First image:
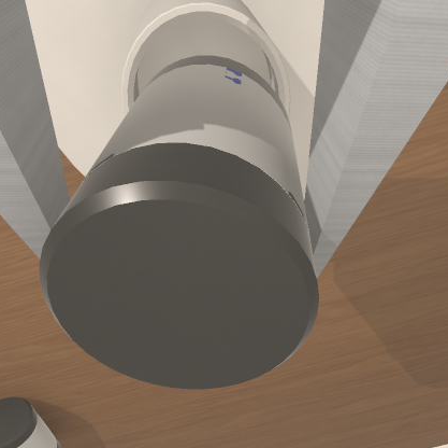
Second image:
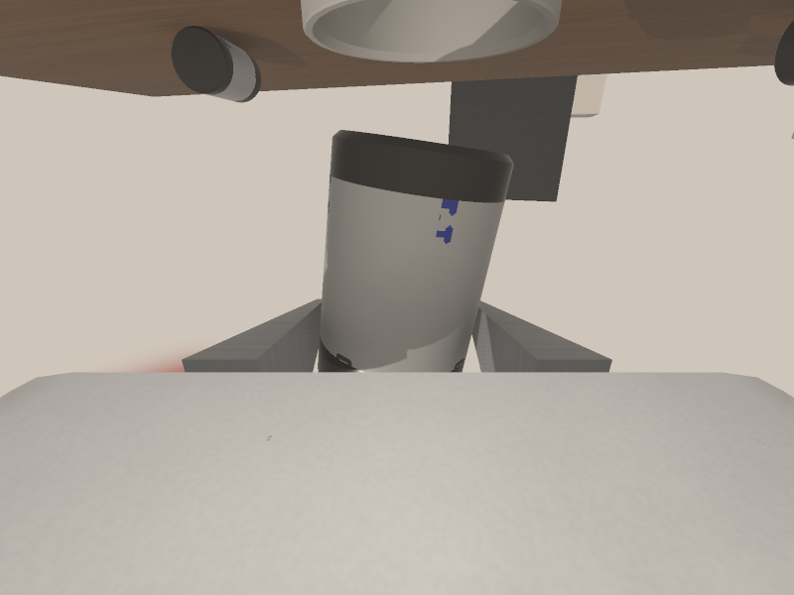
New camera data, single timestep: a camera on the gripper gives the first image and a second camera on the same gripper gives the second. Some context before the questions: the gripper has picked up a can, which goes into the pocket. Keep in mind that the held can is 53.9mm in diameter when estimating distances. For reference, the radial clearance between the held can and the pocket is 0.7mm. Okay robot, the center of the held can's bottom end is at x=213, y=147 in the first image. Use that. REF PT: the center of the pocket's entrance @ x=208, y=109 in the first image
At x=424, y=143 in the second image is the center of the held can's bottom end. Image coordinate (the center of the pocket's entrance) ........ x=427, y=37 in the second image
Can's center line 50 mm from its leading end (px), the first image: x=198, y=227
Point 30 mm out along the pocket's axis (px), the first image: x=214, y=141
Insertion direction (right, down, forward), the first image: [-0.14, -0.72, 0.68]
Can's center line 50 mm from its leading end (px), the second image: x=400, y=296
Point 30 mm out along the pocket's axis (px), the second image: x=424, y=159
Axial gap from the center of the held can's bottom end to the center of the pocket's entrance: 25.5 mm
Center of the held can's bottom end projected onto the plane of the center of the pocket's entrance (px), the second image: x=426, y=40
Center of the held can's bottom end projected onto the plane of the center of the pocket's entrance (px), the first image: x=209, y=119
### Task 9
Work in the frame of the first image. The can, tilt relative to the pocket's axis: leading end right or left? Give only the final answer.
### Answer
Right
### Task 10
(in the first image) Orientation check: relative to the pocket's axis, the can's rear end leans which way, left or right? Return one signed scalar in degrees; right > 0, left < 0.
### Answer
-7.8
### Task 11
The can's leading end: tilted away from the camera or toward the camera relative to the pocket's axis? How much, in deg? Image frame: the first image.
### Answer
Away, 1.4 degrees
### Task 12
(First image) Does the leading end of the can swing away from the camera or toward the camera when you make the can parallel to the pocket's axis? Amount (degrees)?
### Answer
Toward, 1.4 degrees
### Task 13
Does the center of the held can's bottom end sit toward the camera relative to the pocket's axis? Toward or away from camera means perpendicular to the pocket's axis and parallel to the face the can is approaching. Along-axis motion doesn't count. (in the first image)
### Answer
No
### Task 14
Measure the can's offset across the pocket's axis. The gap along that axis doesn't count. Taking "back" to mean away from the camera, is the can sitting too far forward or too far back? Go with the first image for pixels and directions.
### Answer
too far back
